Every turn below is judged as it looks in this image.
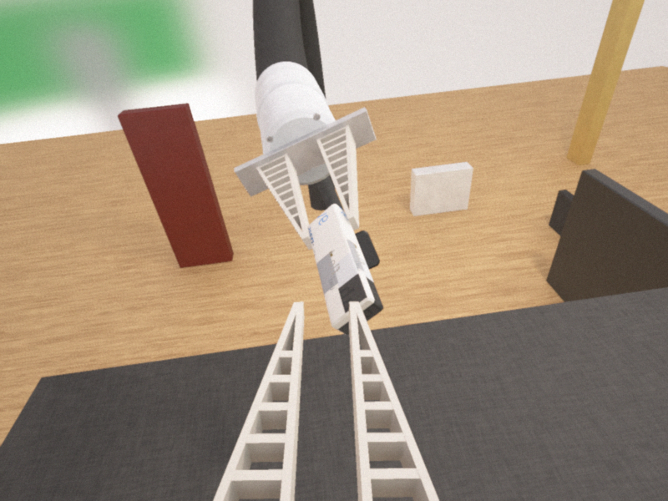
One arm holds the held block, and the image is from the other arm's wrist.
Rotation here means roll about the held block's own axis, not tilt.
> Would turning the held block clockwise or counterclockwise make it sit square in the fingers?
Clockwise
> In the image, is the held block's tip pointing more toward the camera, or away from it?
Toward
